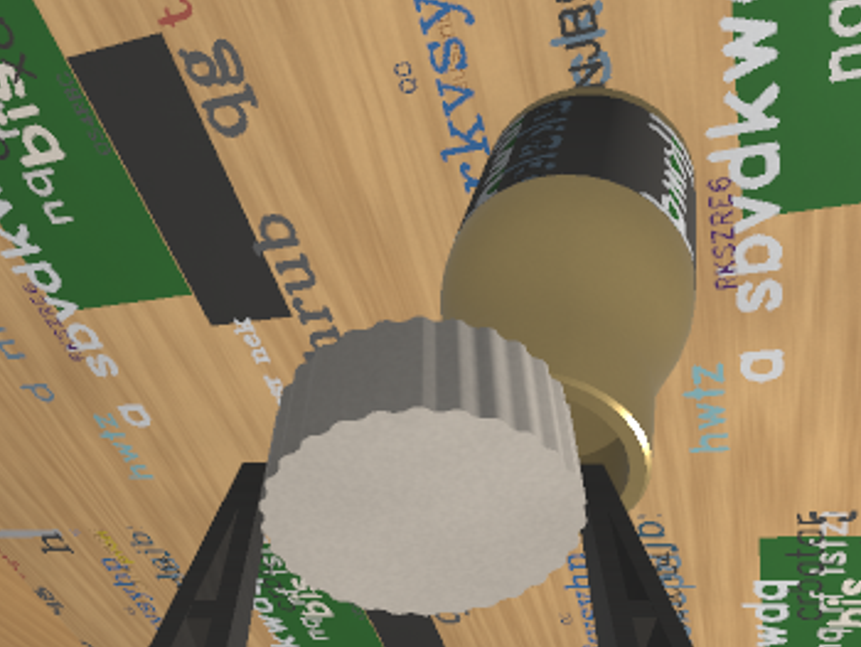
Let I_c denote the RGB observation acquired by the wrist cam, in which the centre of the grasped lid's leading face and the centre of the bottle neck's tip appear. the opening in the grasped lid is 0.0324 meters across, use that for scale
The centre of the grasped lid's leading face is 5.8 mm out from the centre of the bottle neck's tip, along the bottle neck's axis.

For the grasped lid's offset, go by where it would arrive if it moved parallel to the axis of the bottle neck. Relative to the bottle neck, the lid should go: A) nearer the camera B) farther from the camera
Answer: B

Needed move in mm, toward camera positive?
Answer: -5.8 mm

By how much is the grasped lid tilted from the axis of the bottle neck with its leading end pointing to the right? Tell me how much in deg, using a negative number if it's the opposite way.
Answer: -13

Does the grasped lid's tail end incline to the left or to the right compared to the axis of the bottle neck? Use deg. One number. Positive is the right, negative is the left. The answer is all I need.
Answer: 13
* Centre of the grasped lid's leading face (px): (424, 434)
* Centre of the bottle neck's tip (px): (532, 464)
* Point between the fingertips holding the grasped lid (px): (424, 476)
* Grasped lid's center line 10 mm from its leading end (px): (423, 494)
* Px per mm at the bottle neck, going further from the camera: 5.2
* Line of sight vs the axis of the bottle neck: 45°
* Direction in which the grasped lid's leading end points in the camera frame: [-0.02, -0.70, 0.71]
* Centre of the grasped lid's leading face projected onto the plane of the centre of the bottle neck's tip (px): (434, 405)
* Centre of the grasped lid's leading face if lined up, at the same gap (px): (526, 495)
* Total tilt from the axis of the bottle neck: 13°
